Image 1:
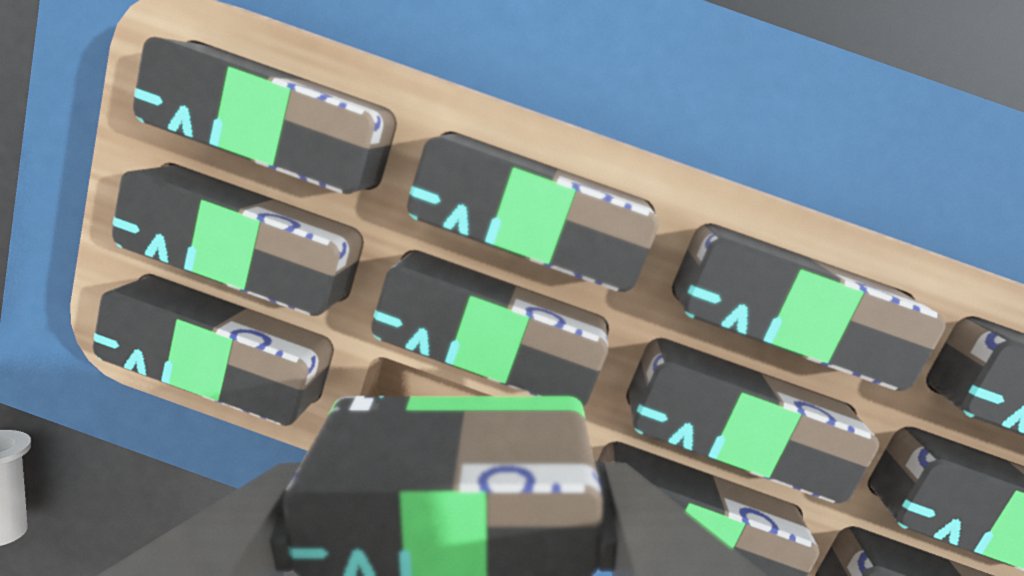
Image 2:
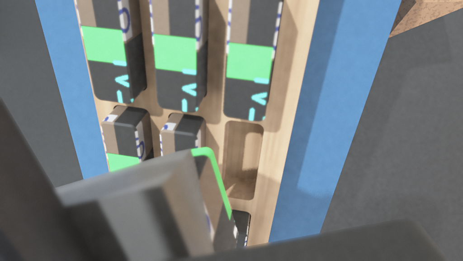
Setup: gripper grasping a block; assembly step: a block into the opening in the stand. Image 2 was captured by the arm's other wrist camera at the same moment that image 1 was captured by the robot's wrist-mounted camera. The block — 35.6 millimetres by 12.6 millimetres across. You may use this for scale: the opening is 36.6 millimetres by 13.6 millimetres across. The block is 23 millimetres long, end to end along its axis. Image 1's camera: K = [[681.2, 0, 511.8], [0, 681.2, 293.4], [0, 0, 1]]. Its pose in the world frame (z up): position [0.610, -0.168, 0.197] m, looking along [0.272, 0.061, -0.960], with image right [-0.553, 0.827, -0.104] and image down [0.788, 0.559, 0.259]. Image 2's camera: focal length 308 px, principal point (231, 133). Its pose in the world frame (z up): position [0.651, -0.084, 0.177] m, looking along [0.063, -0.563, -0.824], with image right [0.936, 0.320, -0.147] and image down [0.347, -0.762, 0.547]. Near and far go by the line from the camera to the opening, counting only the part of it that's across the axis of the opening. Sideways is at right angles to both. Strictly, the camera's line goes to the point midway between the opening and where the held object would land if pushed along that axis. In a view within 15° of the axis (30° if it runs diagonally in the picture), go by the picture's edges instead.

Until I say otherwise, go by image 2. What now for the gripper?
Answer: Swing the block's rear end 6° away from the camera, pivoting on its leading end. Turn it 19° clockwise, as seen from its rear end. Move the block 8 mm right. Then guide it straight in.

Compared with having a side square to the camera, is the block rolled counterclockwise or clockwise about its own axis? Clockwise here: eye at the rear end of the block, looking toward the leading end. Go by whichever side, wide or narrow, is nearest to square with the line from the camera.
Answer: counterclockwise
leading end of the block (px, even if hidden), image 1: (458, 434)
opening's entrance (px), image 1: (460, 422)
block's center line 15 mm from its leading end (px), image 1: (449, 493)
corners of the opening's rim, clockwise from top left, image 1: (372, 352), (571, 424), (545, 489), (352, 419)
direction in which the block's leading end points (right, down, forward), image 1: [0.00, -0.30, 0.96]
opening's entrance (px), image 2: (240, 163)
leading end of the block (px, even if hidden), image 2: (208, 196)
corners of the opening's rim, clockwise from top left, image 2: (225, 119), (265, 124), (253, 201), (220, 196)
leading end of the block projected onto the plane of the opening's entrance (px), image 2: (218, 158)
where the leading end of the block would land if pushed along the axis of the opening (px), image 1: (478, 383)
